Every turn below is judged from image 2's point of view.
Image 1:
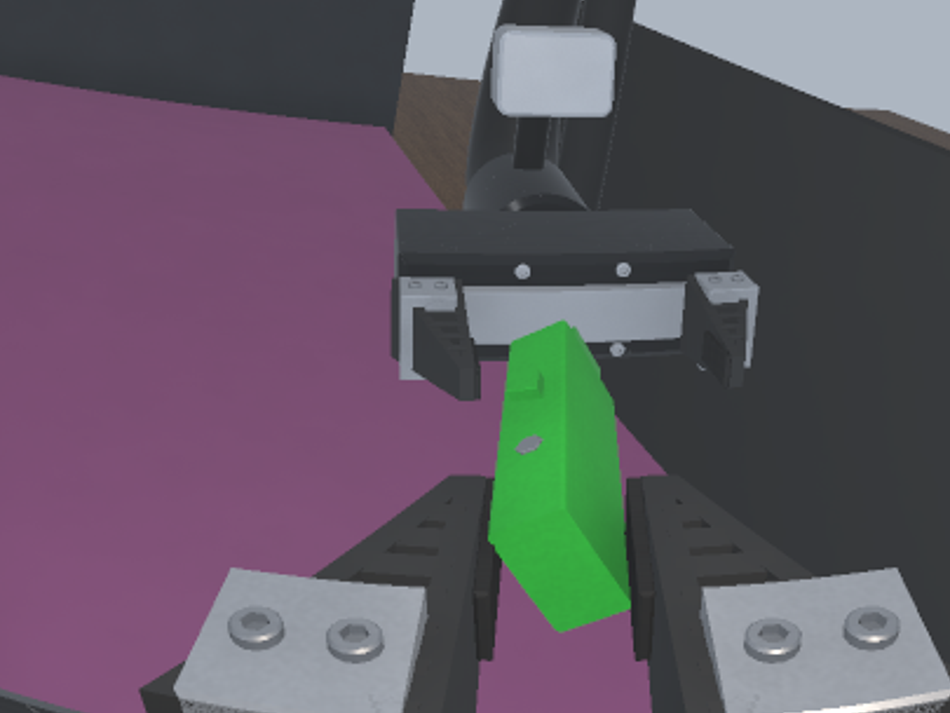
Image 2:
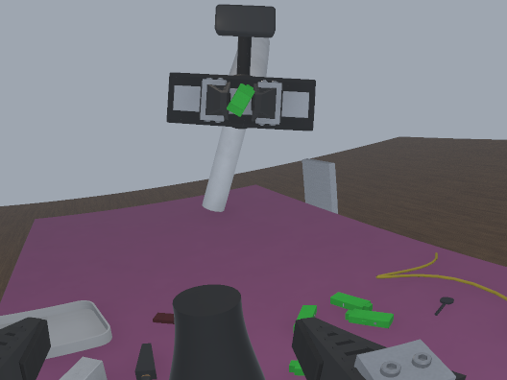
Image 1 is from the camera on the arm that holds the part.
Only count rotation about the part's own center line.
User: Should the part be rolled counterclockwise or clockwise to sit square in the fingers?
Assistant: Counterclockwise
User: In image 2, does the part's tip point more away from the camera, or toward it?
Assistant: Toward
